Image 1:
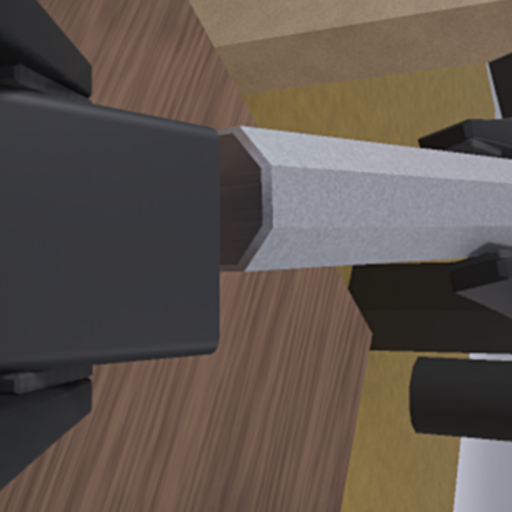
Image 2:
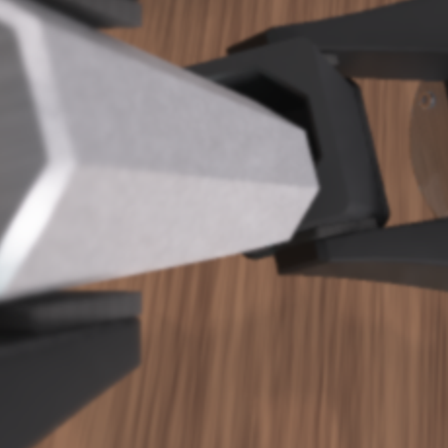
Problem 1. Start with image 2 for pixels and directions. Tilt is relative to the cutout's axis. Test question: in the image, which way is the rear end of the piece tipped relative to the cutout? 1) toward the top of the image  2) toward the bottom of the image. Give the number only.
2
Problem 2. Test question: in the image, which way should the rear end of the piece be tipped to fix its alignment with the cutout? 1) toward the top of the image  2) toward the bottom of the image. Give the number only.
1
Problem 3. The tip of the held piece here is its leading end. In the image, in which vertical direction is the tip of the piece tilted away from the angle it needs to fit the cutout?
Up
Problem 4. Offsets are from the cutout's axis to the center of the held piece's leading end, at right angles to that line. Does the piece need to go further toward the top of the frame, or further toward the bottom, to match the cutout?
Further toward the top
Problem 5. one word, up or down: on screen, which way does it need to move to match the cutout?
up
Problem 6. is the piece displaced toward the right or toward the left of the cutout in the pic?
toward the right
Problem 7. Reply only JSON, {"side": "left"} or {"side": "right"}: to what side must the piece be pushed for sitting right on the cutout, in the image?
{"side": "left"}
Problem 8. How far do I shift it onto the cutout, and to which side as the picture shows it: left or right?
3.5 mm to the left
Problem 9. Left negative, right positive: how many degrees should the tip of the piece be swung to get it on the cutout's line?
2°
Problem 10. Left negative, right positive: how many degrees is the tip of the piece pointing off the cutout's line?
-2°
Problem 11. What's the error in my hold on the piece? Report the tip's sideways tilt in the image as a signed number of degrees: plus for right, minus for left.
-2°
